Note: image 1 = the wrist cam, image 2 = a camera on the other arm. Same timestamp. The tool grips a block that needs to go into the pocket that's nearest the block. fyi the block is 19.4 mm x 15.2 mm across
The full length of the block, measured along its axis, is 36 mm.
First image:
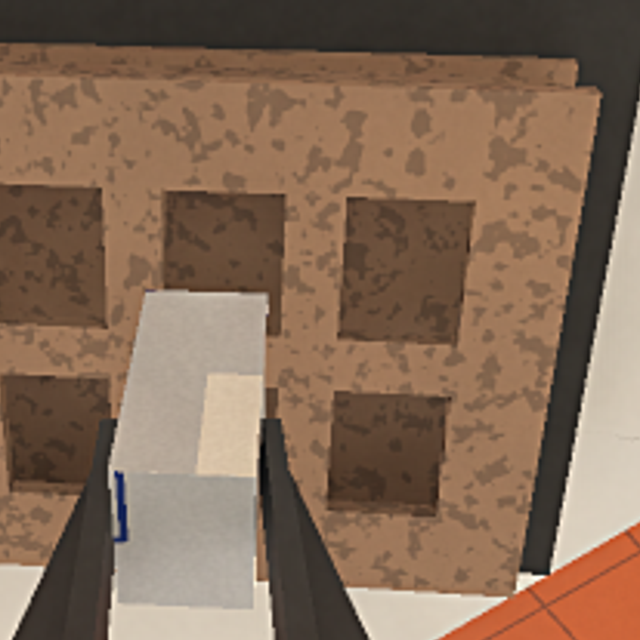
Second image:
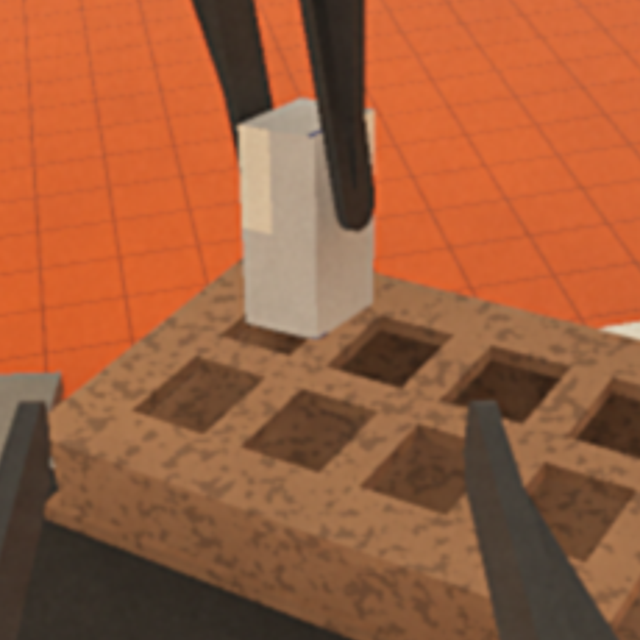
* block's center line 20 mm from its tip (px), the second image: (308, 207)
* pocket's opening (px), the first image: (222, 265)
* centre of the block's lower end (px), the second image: (310, 312)
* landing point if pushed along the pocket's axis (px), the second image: (318, 419)
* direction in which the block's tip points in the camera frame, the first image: [0.07, -0.64, 0.77]
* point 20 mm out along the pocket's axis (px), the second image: (303, 340)
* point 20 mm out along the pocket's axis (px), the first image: (208, 319)
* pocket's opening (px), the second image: (310, 429)
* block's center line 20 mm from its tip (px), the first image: (195, 451)
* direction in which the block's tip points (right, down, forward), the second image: [0.02, 0.87, 0.49]
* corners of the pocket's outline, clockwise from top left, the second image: (239, 446), (302, 388), (379, 411), (319, 473)
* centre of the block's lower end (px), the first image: (207, 356)
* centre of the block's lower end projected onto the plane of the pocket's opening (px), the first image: (224, 287)

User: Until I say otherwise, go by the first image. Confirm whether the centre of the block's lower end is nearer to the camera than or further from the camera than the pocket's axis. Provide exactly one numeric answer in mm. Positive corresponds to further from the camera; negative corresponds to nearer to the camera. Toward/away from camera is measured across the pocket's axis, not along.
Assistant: 3.3

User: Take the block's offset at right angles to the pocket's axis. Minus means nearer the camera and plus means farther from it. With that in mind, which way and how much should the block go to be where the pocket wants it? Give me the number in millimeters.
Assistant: -3.3 mm
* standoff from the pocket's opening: 24.1 mm

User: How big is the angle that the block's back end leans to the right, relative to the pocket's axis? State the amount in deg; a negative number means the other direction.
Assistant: 4

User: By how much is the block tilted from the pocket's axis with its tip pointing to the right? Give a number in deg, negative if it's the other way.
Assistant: -4

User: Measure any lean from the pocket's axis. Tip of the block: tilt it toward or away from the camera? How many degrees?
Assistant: Away, 8°

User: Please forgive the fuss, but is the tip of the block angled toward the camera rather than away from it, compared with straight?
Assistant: Yes
